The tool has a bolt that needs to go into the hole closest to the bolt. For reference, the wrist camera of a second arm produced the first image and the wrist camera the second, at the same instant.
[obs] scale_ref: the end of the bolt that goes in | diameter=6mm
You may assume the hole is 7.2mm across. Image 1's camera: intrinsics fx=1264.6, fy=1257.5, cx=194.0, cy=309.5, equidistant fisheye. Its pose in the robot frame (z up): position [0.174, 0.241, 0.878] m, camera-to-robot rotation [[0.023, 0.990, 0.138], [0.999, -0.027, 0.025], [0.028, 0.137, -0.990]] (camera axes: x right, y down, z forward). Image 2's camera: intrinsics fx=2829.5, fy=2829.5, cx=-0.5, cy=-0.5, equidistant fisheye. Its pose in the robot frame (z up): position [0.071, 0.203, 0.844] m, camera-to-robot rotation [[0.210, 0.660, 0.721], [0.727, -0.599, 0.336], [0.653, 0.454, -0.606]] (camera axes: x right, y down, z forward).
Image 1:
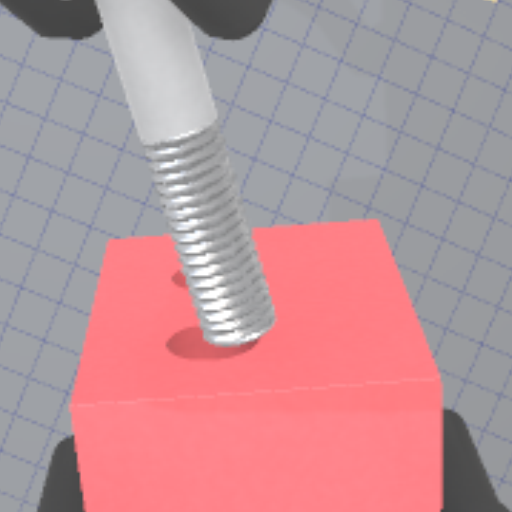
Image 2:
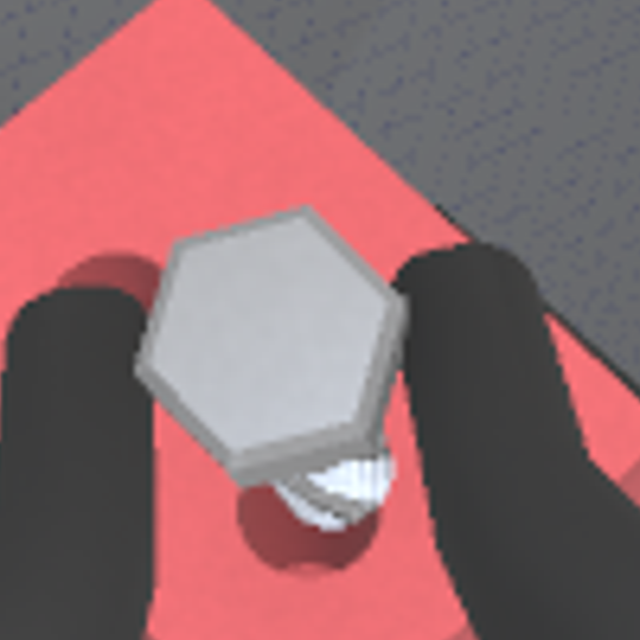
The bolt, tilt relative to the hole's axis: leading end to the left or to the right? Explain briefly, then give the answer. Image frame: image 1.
Leading end at (240, 327)
20 mm back along its center line: (166, 87)
If it were straight, that would be at (219, 73)
The difference has a component of 54.0 px to the left
At about 14.02 px/mm, that's 54.0 / 14.02 = 3.9 mm
Its tail end leans asin(3.9 / 20) = 11° that way, so its leading end points to the right
Answer: right

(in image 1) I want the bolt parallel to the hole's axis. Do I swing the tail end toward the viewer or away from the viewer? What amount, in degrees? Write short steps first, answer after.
If it were straight, the bolt would be seen about 67° from end-on
It's seen about 63° from end-on
Its tail end leans 67 - 63 = 4° toward the viewer, so its leading end points away from the viewer
Answer: away, 4°

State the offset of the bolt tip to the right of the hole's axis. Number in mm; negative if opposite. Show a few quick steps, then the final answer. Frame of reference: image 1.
Leading end at (240, 327), hole at (212, 340)
Gap along the axis ≈ 0.7 mm
Pushed straight in, it lands at (241, 336)
Its miss has a component of 28.6 px to the right
Scale that way ≈ 12.99 px/mm
Offset = 28.6 / 12.99 = 2.2 mm
Answer: 2.2
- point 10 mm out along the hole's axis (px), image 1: (201, 217)
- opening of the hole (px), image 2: (309, 509)
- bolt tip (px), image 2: (334, 469)
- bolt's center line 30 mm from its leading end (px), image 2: (277, 353)
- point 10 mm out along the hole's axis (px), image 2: (309, 439)
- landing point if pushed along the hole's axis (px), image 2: (334, 474)

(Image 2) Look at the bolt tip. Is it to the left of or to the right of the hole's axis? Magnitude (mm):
right, 1.2 mm

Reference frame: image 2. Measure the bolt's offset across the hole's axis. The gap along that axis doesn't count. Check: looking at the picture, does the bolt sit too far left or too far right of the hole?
Too far right

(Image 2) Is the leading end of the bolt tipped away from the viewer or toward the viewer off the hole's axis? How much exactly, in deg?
away, 11°

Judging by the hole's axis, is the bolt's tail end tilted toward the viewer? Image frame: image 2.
yes
